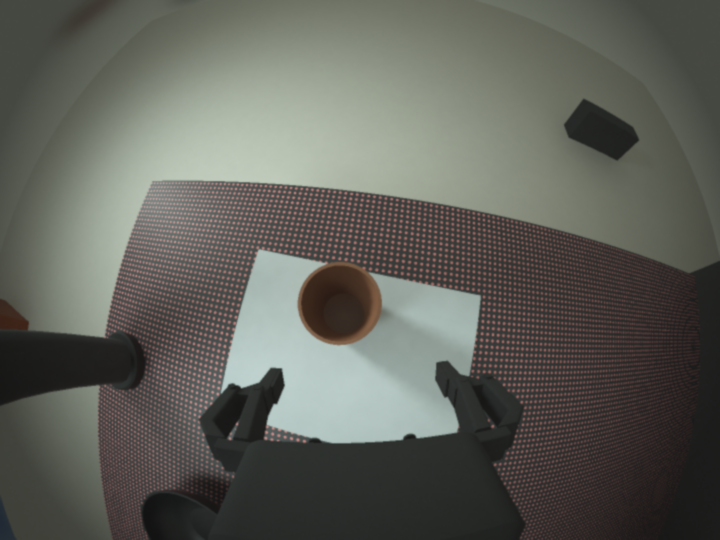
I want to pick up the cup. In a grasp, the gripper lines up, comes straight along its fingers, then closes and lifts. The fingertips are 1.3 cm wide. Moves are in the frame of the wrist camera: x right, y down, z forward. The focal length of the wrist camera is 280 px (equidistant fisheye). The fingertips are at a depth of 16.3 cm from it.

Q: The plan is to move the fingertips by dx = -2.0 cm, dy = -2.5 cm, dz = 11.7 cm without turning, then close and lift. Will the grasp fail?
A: No

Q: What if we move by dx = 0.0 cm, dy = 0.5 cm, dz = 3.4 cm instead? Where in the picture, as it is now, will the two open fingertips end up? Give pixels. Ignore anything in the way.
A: (295, 366) and (423, 361)

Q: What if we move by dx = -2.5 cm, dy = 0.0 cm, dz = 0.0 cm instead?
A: (246, 373) and (395, 372)

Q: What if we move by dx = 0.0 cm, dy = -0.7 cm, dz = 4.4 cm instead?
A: (297, 348) and (421, 343)

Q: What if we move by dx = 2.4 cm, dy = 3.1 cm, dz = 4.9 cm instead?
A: (330, 390) and (445, 382)
